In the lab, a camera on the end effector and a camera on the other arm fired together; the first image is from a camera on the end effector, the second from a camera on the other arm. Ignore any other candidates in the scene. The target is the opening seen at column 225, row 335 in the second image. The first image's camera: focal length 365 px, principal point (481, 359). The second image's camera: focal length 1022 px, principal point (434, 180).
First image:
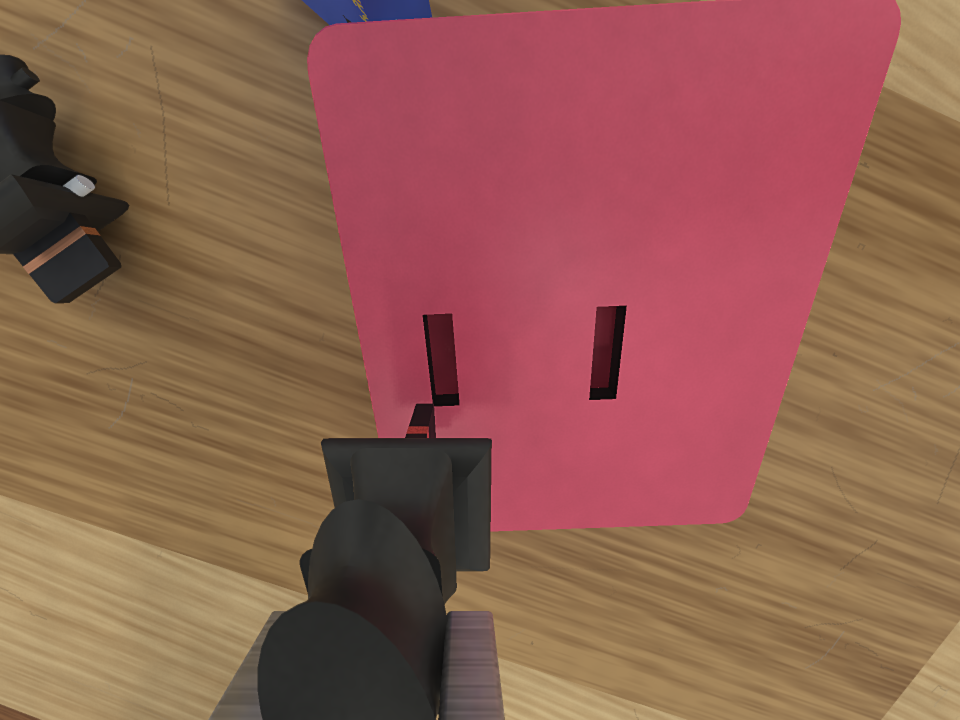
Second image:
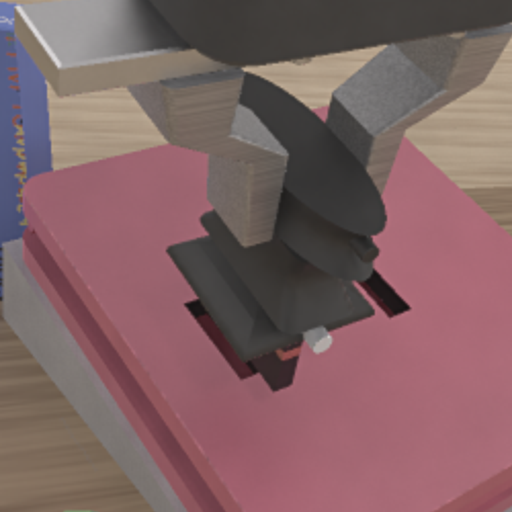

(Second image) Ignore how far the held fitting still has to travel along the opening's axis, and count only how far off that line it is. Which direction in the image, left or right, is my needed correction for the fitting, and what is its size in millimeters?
Left, 8 mm
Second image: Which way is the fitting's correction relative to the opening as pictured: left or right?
Left
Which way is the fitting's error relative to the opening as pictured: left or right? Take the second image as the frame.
Right
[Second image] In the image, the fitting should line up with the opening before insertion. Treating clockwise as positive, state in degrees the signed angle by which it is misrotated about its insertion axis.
+3°
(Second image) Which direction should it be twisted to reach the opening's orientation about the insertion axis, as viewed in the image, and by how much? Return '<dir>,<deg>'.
counterclockwise,3
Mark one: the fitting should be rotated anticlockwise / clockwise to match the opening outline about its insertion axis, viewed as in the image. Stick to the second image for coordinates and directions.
anticlockwise
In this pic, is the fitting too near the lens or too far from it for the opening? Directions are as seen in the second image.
Too near
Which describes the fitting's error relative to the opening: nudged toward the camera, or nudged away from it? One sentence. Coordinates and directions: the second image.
It's nudged toward the camera.
